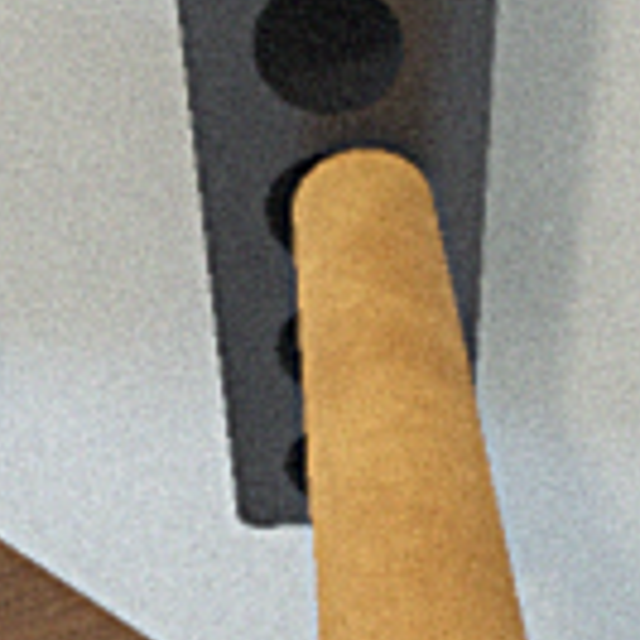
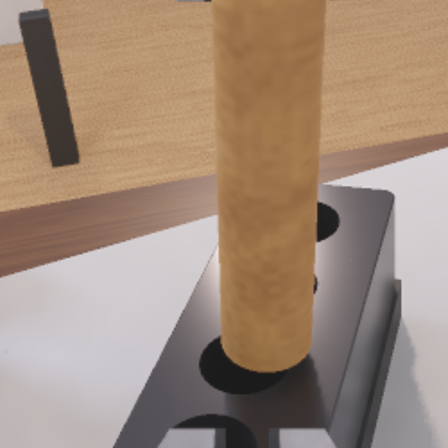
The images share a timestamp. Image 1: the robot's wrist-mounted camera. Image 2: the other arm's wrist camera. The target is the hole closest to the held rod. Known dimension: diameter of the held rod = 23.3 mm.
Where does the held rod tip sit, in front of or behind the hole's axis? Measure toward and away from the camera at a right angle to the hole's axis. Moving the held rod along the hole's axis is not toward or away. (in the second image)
behind

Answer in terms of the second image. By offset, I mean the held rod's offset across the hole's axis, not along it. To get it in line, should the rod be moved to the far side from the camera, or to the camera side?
To the camera side, 1.7 mm.

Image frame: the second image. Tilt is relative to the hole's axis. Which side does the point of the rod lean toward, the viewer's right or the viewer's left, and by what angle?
The viewer's left, 4.4°

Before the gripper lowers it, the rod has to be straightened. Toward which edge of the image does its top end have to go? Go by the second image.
Left

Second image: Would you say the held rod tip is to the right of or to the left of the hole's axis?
right

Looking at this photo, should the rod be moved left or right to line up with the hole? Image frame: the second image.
It should be moved left.

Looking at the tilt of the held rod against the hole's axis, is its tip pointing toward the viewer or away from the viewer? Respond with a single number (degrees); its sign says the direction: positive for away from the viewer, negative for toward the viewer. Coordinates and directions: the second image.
1.4
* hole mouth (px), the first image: [334, 212]
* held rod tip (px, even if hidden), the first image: [362, 204]
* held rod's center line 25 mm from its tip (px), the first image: [375, 293]
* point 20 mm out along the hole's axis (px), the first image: [331, 282]
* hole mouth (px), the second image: [244, 360]
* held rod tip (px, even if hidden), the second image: [266, 344]
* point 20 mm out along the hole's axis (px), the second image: [238, 301]
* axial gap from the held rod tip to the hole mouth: 3.0 mm
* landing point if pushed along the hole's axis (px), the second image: [267, 353]
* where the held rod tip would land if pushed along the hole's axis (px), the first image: [363, 194]
